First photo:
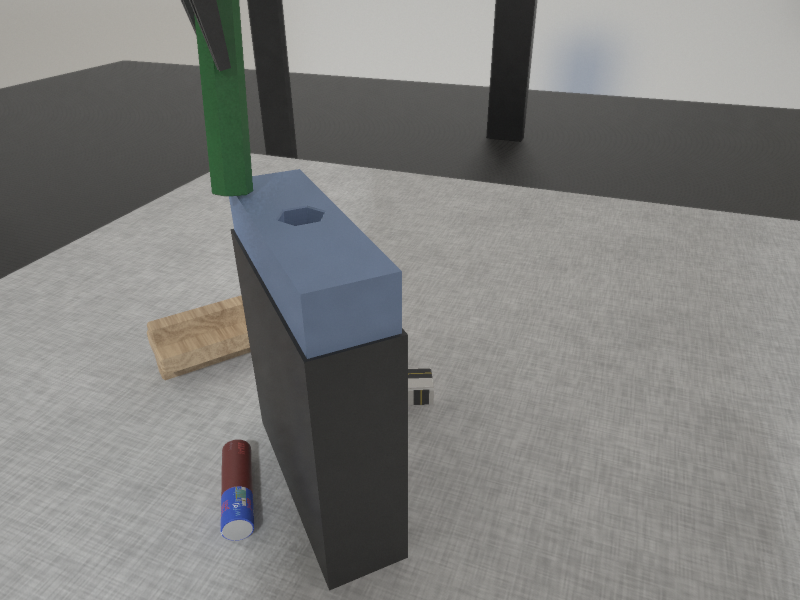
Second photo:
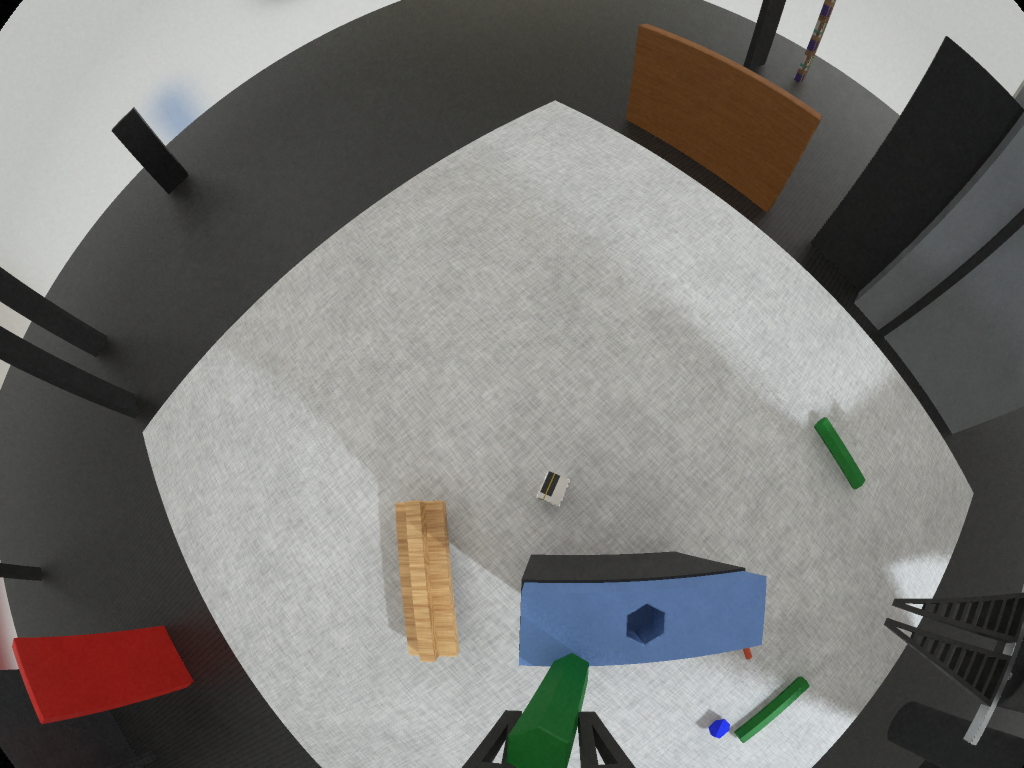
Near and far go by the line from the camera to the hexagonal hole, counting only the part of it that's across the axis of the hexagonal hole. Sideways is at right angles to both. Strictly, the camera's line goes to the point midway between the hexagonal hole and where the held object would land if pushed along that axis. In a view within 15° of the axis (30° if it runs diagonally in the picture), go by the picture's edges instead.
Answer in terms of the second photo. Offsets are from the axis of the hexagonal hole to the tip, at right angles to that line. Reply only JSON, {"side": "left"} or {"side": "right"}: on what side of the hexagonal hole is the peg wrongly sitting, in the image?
{"side": "left"}

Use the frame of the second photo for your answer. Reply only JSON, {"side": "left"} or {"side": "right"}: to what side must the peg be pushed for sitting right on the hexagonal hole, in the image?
{"side": "right"}

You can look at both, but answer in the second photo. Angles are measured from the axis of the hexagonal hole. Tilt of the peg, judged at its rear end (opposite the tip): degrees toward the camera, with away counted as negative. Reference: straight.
9.0°

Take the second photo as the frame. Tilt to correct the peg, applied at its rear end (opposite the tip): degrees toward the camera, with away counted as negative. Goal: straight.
-9.0°

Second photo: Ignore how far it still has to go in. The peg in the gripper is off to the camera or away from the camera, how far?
Away from the camera, 4.0 mm.

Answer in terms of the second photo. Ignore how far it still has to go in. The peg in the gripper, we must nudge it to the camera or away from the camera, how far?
To the camera, 4.0 mm.

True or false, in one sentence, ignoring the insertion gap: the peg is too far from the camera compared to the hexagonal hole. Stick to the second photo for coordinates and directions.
True, it is too far from the camera.

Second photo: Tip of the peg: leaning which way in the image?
Right

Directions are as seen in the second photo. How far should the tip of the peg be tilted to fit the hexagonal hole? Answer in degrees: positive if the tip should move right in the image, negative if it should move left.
-6.0°

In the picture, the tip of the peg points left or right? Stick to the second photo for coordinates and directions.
right
